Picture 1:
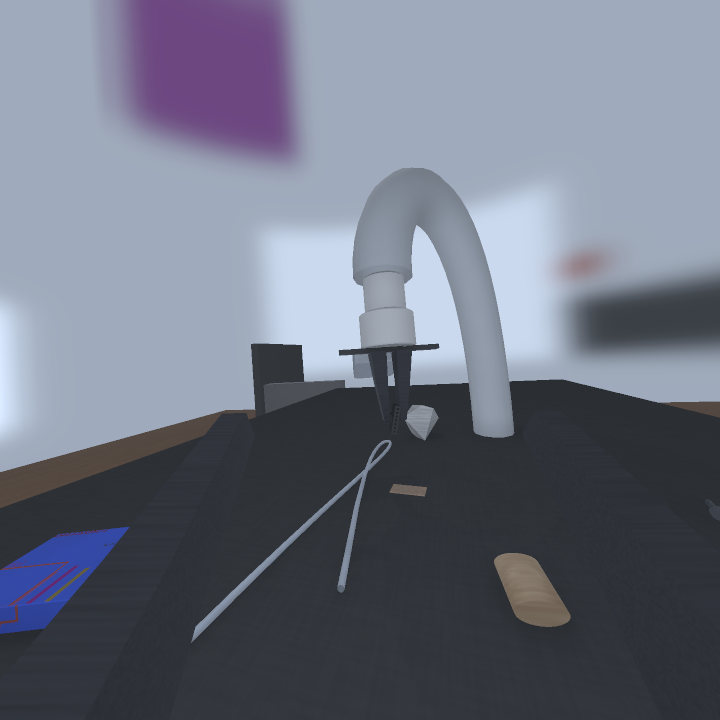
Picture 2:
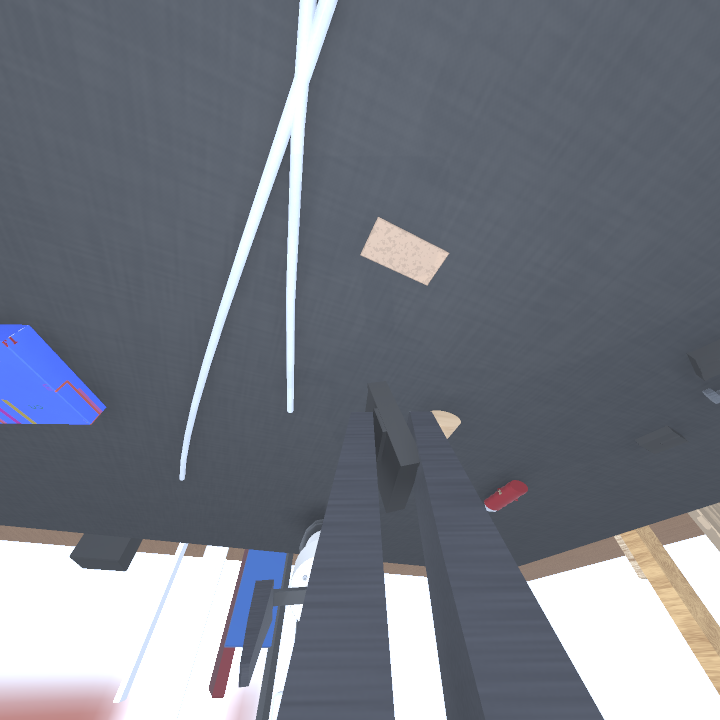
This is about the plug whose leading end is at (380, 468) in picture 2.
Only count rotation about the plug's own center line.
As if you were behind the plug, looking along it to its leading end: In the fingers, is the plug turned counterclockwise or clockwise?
Counterclockwise
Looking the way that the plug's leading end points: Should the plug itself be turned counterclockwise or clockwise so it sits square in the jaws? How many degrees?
14° clockwise
